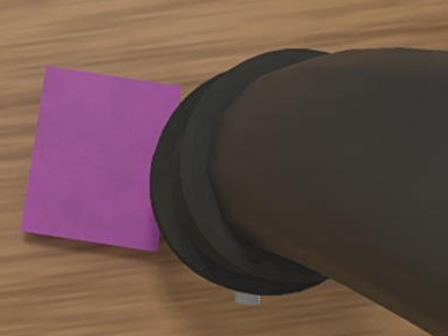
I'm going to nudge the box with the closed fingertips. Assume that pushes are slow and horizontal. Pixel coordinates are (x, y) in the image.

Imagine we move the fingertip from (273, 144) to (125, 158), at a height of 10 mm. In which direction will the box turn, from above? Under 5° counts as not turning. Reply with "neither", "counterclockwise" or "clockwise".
neither
